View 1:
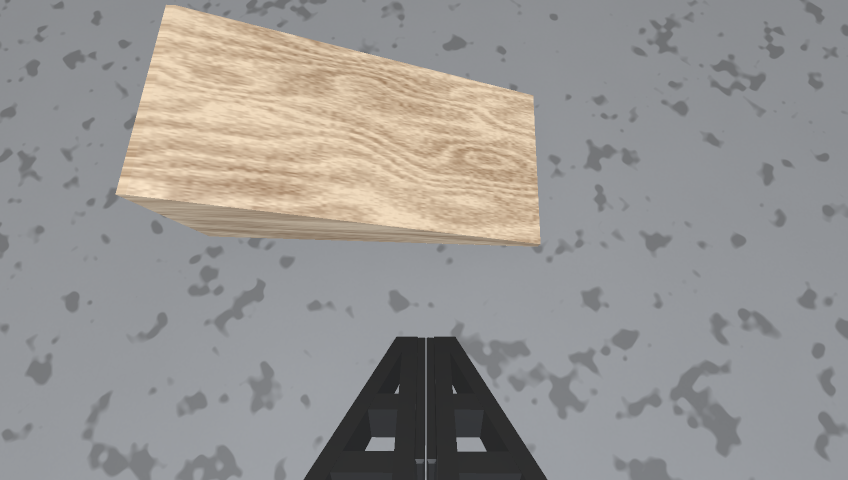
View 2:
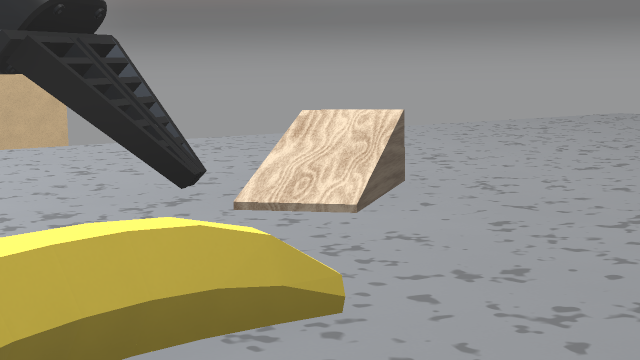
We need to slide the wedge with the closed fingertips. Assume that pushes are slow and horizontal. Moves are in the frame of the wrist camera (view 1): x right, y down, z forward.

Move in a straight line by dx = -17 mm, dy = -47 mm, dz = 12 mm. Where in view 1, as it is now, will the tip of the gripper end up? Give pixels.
(364, 164)

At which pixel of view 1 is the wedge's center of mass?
(325, 146)

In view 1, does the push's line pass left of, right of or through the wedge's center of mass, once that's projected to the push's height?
Right of it

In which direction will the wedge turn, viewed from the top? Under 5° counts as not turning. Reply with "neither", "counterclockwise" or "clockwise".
counterclockwise
